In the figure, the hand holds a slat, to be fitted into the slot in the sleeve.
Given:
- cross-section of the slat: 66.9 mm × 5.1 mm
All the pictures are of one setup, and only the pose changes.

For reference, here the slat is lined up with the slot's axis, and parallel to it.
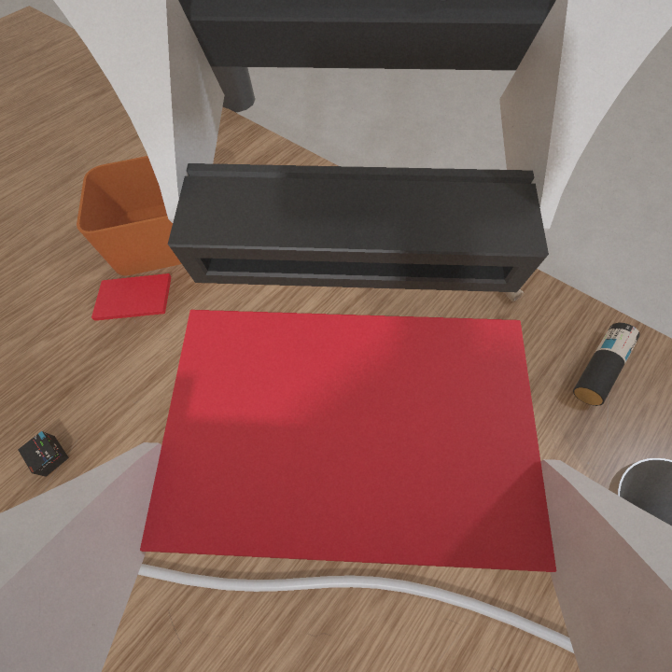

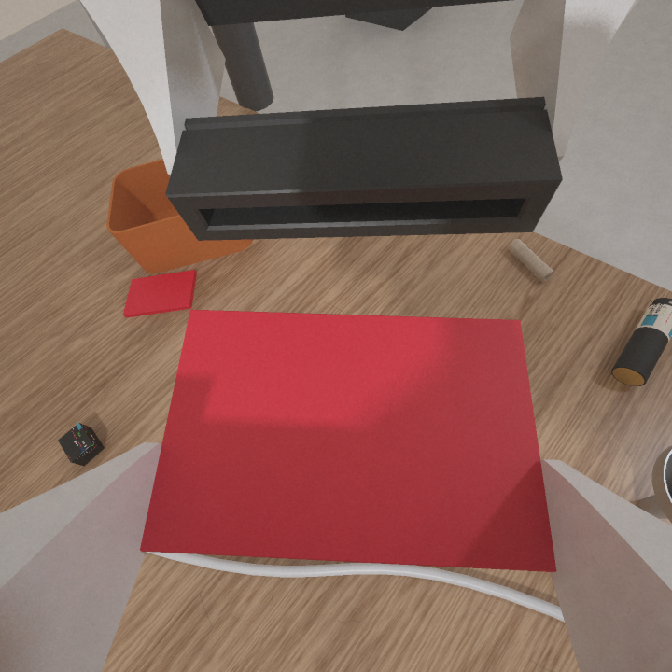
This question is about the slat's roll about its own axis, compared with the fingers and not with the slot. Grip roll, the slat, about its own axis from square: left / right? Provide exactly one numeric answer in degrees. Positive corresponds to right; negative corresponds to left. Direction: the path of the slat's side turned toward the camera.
0

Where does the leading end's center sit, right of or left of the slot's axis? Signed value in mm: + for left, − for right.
-0.2

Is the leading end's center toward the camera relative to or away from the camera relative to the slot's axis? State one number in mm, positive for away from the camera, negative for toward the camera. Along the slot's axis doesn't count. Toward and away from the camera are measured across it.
7.2
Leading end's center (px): [353, 319]
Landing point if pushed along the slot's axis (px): [355, 236]

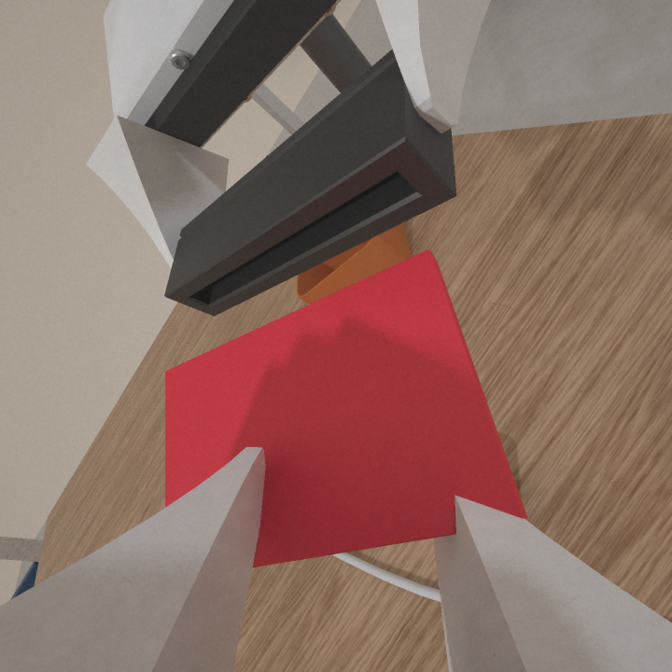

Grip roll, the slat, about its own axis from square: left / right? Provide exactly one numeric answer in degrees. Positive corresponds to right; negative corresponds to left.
-28

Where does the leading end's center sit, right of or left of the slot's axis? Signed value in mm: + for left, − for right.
-3.2

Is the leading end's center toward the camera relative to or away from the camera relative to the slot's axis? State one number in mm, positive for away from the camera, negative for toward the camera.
2.5
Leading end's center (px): [283, 322]
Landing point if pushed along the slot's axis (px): [290, 267]

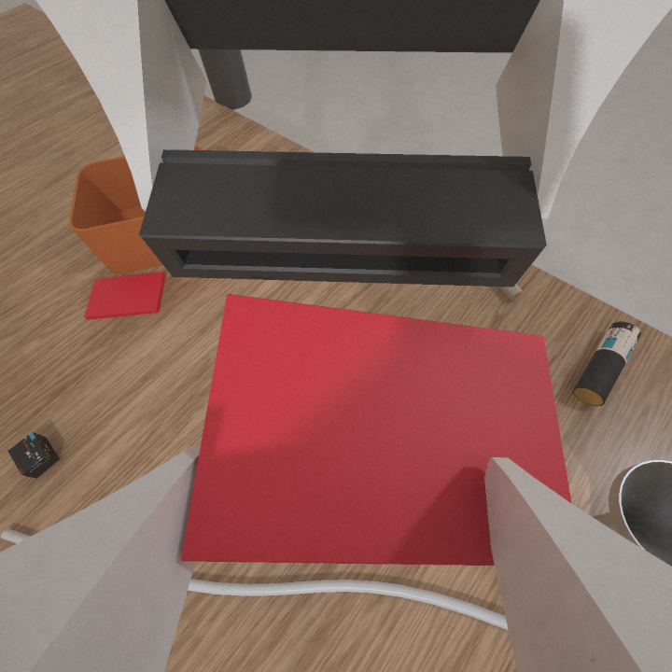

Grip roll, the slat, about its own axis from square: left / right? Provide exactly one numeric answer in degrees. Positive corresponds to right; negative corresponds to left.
13

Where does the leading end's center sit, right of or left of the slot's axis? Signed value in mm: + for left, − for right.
-11.2

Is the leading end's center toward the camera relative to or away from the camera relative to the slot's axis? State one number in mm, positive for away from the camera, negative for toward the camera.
5.5
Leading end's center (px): [393, 320]
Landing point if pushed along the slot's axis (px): [392, 278]
